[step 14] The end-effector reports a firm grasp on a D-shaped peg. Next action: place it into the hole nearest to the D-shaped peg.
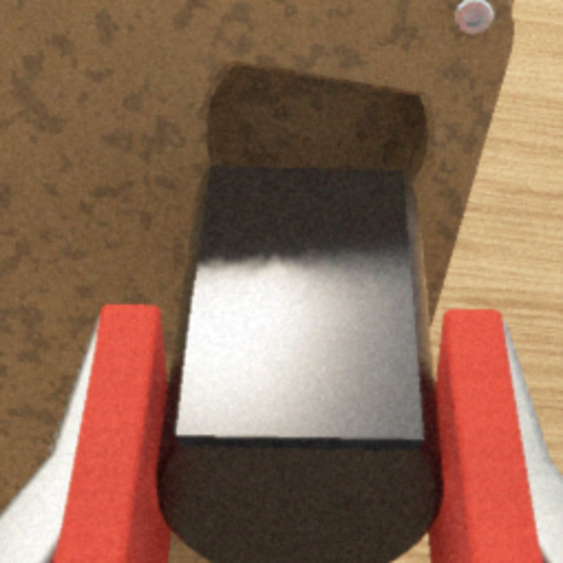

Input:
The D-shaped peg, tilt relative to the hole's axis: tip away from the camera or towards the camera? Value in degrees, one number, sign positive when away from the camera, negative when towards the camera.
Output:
-2.0
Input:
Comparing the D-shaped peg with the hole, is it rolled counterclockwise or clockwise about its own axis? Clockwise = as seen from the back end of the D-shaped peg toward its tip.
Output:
counterclockwise
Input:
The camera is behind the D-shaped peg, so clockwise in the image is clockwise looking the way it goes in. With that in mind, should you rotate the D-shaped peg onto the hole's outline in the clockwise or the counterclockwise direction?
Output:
Rotate it in the clockwise direction.
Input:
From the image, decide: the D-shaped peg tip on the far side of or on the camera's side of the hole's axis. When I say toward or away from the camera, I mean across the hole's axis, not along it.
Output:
far side
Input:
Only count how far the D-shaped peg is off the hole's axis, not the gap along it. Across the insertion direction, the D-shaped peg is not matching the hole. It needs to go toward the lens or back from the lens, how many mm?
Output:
Toward the lens, 5.0 mm.
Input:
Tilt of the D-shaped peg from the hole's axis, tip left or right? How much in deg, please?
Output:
left, 1.0 degrees
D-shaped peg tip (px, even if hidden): (306, 219)
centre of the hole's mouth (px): (316, 142)
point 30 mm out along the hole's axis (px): (309, 290)
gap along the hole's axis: 9.4 mm
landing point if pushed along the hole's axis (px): (308, 178)
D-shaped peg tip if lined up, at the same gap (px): (314, 183)
